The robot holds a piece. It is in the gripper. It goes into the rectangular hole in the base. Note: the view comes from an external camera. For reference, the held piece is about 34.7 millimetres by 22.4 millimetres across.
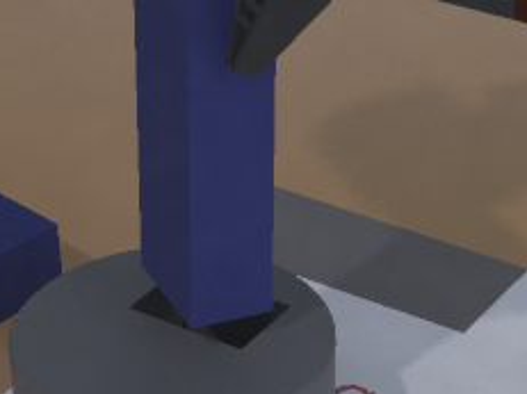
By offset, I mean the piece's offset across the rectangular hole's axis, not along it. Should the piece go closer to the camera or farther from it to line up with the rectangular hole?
Farther
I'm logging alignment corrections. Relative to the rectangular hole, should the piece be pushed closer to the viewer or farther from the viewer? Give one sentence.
It should be pushed farther from the viewer.
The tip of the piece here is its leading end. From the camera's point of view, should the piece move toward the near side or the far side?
Toward the far side.
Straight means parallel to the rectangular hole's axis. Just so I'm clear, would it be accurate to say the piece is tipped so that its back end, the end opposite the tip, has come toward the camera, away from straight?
No
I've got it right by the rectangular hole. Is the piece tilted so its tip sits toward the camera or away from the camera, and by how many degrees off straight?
Tip toward the camera, 3°
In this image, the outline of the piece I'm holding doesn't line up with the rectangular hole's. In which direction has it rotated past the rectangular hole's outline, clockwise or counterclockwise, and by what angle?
Clockwise, 33°.
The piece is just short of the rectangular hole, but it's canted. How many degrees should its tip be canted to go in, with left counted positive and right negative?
-2°
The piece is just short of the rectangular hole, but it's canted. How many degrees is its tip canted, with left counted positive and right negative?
+2°
